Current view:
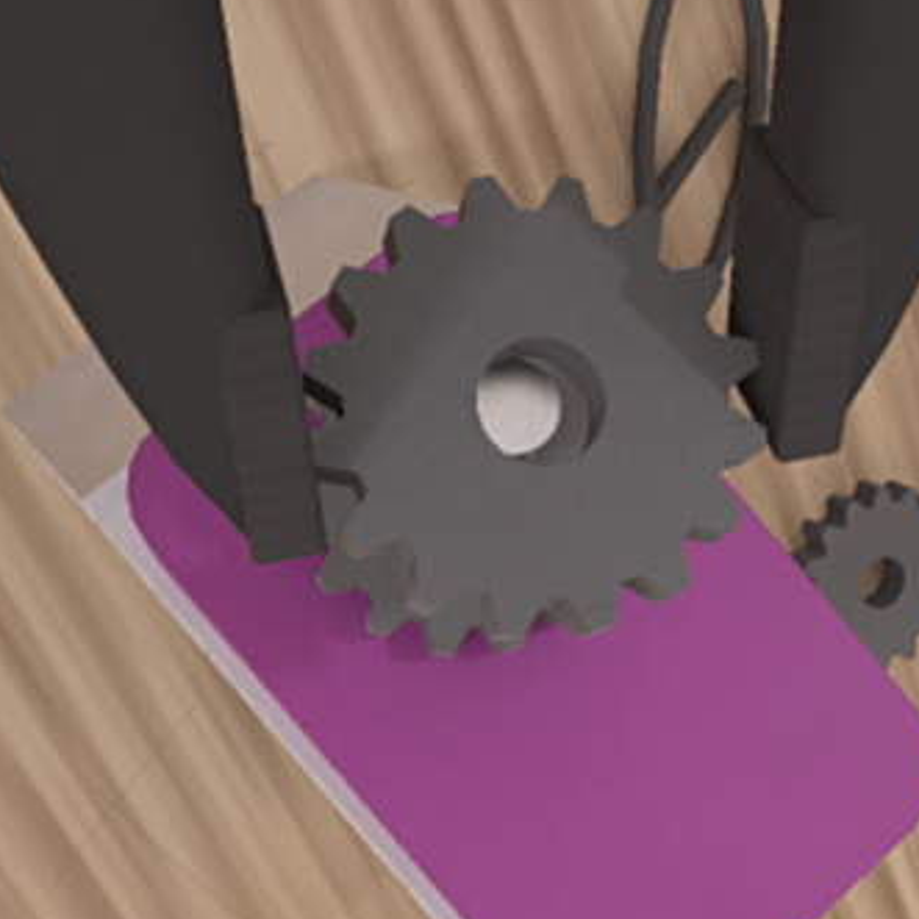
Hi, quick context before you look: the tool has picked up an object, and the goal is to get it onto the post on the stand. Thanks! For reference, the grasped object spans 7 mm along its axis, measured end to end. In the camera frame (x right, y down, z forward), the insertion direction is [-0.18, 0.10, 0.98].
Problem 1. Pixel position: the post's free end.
[511, 405]
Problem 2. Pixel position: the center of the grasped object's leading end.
[527, 418]
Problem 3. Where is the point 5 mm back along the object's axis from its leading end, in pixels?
[537, 407]
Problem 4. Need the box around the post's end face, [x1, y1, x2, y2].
[462, 357, 559, 453]
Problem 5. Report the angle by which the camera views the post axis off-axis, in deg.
14°
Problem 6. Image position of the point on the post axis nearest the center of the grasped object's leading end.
[514, 401]
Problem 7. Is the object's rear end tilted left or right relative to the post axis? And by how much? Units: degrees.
Right, 2°
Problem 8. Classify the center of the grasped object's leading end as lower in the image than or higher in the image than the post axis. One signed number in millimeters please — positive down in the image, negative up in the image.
1.6
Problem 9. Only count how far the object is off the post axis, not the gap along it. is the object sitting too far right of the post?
yes
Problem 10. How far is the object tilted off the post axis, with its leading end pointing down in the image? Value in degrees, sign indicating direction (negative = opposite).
1
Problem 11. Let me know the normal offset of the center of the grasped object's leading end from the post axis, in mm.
2.1 mm
